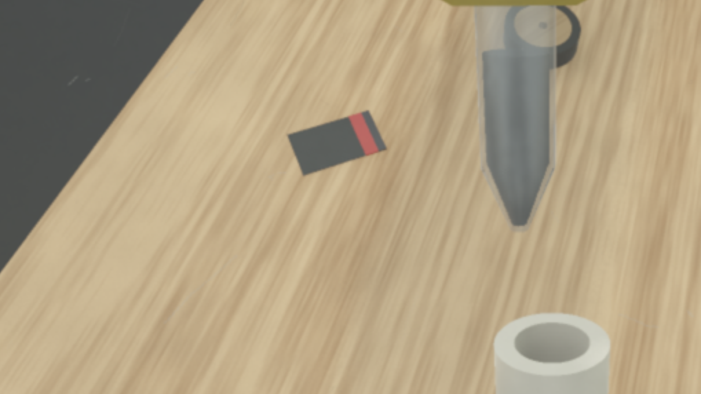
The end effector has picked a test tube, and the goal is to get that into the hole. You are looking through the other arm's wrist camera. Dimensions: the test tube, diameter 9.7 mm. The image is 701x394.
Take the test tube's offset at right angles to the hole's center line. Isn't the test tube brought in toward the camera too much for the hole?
Yes
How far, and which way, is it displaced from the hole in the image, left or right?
4.5 mm left
